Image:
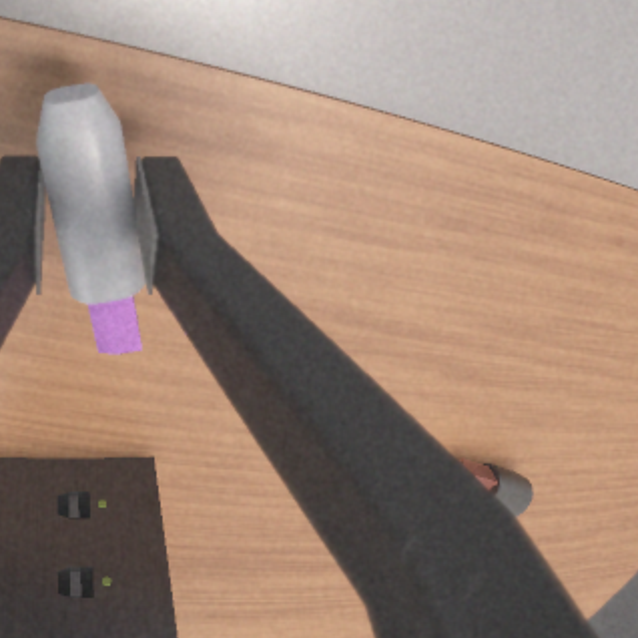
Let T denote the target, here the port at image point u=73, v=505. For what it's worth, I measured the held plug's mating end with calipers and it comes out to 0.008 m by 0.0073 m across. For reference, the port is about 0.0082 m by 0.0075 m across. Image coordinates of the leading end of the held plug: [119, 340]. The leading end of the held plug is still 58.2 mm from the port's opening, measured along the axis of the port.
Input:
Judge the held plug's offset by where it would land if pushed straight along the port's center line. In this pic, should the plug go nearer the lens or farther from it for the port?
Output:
Farther
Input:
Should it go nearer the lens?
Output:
No
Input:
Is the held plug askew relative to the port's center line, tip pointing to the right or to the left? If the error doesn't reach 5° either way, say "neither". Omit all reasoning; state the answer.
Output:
right
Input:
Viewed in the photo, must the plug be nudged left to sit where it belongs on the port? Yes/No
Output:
Yes
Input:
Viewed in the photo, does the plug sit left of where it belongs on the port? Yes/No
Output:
No
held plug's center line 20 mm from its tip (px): [99, 240]
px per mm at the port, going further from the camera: 3.3
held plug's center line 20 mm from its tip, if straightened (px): [124, 240]
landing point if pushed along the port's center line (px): [107, 538]
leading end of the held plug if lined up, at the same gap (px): [75, 306]
